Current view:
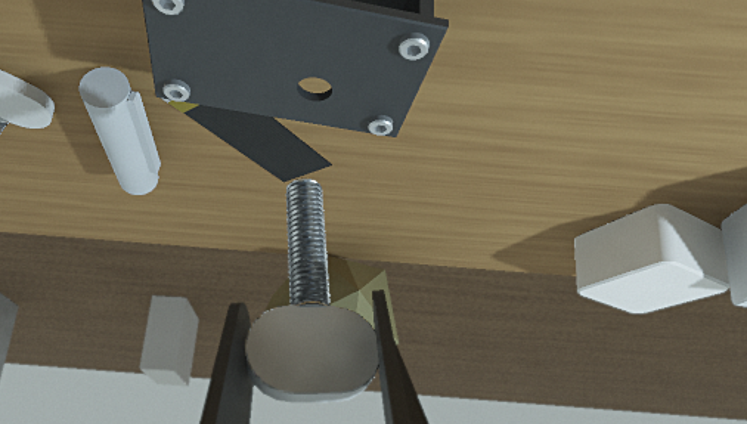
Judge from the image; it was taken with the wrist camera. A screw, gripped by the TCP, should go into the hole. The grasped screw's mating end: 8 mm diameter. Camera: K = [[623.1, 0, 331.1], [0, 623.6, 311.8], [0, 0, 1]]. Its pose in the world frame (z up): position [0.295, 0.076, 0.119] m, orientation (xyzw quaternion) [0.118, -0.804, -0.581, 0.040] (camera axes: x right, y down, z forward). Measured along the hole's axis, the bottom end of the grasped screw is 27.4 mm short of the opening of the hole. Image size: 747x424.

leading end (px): (303, 188)
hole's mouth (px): (314, 89)
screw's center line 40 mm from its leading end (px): (313, 360)
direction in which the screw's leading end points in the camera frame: [-0.06, -0.89, 0.45]
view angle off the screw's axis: 52°
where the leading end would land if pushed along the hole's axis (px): (314, 84)
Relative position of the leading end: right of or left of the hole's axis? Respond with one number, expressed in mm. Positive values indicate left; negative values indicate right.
0.2
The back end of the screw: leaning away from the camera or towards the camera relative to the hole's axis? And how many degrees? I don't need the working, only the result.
towards, 9°
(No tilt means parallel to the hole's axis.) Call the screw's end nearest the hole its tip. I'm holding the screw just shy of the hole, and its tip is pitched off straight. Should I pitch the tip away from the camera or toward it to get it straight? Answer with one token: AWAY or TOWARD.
TOWARD
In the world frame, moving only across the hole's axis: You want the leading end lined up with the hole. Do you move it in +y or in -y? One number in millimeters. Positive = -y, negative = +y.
-1.9
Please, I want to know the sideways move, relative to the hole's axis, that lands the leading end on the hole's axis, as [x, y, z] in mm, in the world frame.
[-0.5, 1.9, 0.0]
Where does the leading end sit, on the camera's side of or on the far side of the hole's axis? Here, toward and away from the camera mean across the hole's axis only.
camera's side
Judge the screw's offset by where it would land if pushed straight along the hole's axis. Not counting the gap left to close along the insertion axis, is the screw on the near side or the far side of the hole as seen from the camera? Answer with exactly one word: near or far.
near
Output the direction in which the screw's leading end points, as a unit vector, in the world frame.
[0.10, 0.17, -0.98]
